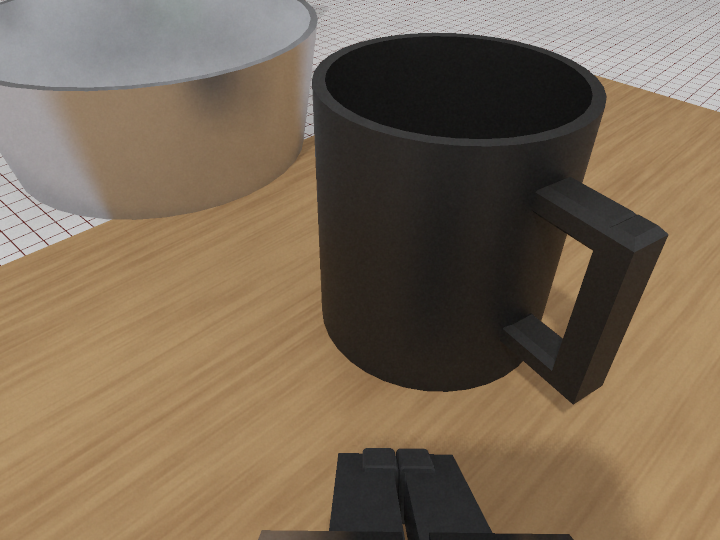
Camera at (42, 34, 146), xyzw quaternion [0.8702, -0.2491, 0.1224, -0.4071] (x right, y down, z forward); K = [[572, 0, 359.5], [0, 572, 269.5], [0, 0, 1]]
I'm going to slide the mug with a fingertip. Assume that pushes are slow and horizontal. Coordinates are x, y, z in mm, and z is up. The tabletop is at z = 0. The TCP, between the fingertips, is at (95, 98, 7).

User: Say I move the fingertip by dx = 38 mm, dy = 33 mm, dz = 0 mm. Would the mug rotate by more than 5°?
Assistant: No

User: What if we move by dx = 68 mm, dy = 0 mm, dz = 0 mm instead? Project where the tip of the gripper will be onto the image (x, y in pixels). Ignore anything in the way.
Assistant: (571, 370)

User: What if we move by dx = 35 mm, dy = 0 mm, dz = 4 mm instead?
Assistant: (496, 406)
